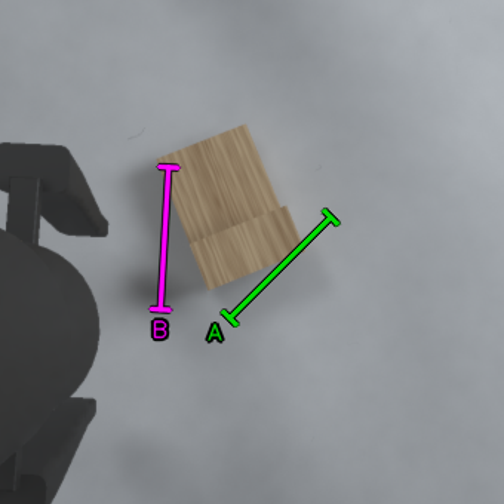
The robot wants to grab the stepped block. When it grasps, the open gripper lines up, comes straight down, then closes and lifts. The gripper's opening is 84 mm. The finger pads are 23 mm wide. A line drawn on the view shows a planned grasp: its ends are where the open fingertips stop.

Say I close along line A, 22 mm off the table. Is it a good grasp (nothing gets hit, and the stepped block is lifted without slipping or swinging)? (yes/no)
no
